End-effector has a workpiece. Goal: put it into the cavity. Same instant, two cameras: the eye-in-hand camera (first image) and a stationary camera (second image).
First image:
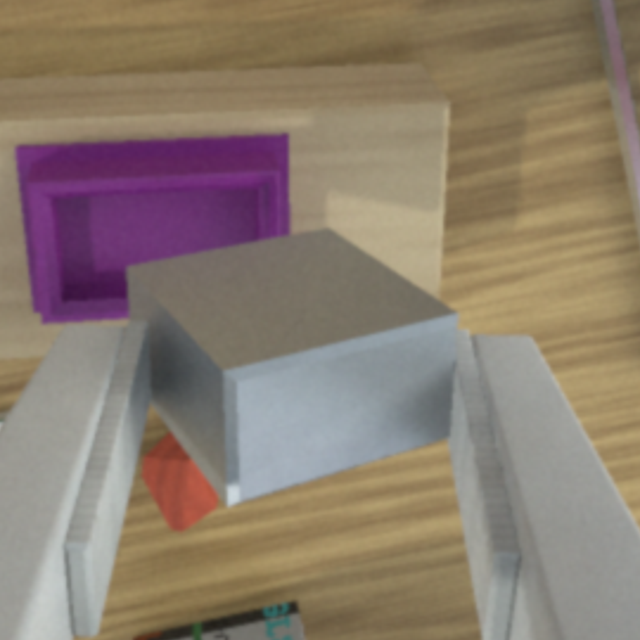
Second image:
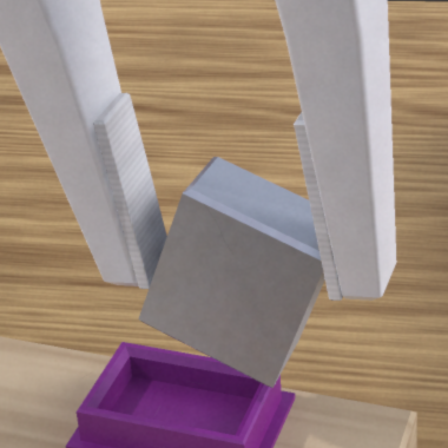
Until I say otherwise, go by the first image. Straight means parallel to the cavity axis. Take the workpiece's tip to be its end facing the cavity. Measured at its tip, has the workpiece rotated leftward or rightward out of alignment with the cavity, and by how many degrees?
Leftward, 20.4°

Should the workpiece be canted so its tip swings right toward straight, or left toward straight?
Right

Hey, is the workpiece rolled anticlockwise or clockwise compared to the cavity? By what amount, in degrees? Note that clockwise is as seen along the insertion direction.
clockwise, 1.3 degrees

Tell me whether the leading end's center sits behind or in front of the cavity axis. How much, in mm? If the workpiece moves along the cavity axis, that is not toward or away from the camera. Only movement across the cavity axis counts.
behind, 0.1 mm

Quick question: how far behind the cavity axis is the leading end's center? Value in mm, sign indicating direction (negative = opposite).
+0.1

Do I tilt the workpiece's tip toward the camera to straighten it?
Yes.

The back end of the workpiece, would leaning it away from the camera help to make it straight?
Yes
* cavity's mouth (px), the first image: [158, 249]
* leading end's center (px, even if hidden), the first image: [230, 299]
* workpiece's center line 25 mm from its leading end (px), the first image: [333, 394]
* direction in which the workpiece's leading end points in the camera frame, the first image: [-0.46, -0.27, 0.85]
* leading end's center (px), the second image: [218, 334]
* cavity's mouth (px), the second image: [179, 388]
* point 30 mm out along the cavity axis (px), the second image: [164, 248]
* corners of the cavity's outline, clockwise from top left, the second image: [128, 351], [261, 374], [234, 429], [95, 402]
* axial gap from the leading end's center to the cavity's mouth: 13.7 mm
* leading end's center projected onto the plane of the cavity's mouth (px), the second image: [223, 397]
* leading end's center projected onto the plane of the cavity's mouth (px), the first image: [224, 246]
